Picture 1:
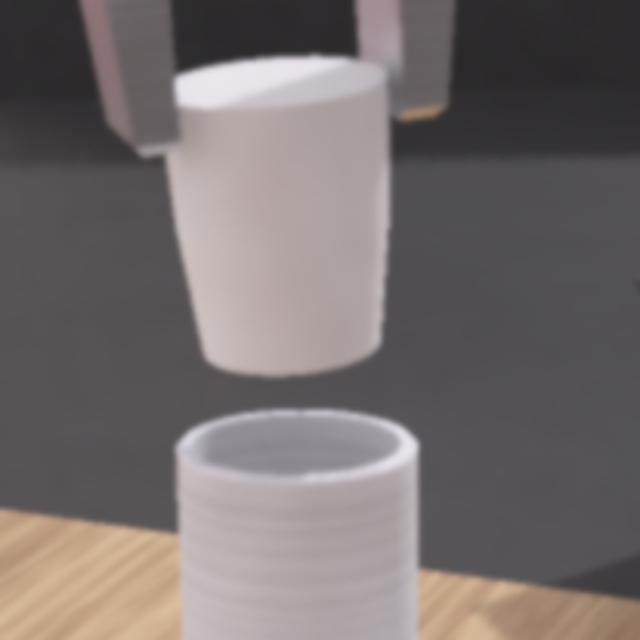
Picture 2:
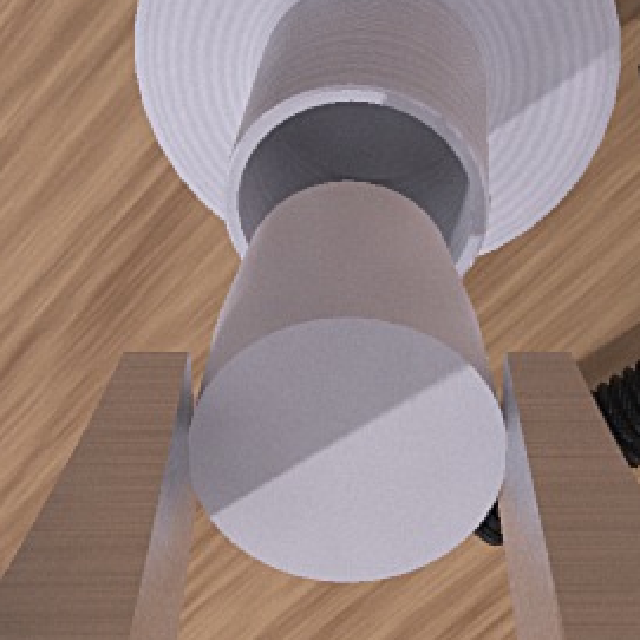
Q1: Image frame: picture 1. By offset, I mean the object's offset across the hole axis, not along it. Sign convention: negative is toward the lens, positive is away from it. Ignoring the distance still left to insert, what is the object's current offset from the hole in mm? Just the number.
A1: 1
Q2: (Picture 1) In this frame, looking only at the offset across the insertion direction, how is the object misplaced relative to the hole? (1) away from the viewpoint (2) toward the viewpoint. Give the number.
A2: 1
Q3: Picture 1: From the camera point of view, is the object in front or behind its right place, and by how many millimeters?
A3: Behind, 1 mm
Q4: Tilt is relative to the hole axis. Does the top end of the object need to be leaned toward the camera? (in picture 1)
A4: No
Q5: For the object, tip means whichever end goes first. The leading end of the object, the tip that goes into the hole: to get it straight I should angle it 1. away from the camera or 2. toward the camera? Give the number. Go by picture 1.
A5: 2
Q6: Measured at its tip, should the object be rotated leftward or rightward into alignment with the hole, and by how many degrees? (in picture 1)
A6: Leftward, 3°
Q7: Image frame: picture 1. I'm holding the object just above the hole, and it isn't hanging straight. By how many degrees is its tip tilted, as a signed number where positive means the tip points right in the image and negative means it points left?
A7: 3°
